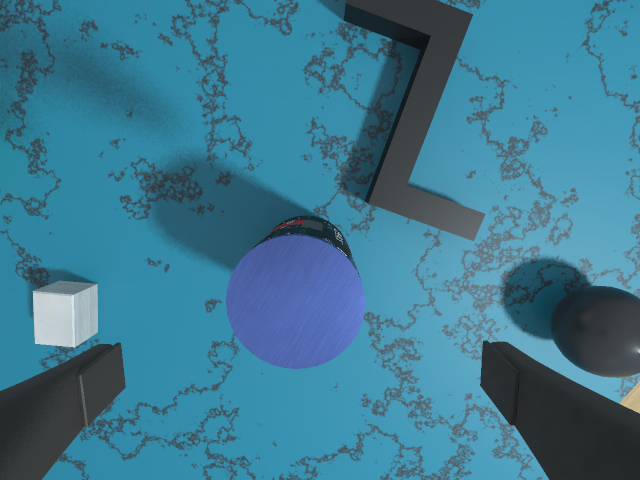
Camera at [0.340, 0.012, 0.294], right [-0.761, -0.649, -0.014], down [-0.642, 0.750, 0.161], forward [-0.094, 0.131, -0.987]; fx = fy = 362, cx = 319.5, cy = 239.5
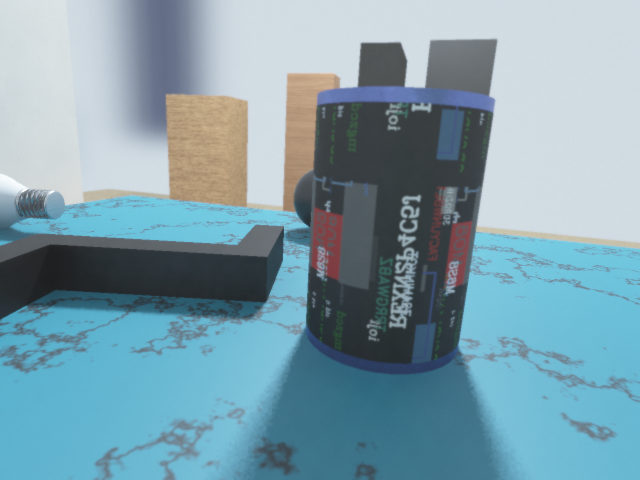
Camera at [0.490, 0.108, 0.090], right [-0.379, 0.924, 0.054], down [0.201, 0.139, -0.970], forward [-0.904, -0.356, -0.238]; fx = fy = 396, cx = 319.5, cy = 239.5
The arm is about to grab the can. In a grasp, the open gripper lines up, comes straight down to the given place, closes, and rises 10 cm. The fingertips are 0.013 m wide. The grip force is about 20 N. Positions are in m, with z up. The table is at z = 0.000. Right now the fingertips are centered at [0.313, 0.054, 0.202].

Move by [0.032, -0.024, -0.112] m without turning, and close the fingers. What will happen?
The fingers miss it, and close on air.

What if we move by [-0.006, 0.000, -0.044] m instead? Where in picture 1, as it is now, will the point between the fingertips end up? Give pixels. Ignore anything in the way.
[319, 317]

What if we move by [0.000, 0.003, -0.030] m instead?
[301, 327]

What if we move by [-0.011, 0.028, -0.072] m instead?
[290, 345]

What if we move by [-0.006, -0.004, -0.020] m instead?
[328, 335]
